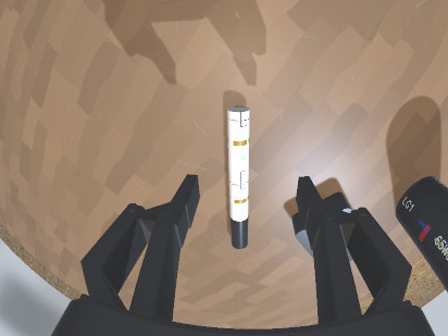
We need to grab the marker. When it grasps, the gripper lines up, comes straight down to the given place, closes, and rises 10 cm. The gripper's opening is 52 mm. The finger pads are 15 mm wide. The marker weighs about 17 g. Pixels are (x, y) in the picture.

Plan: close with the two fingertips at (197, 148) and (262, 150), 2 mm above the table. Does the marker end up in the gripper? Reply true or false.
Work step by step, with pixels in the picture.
Way in: clear.
The fingers overlap it by 14 mm from their tips.
Width at the pads: 16 mm
Once gripped, the pads press on it head-on.
Weight: about 17 g
Center of mass: (238, 189), 34 mm horizontally from the middle of where it's gripped
The pads can hold that.
Answer: true
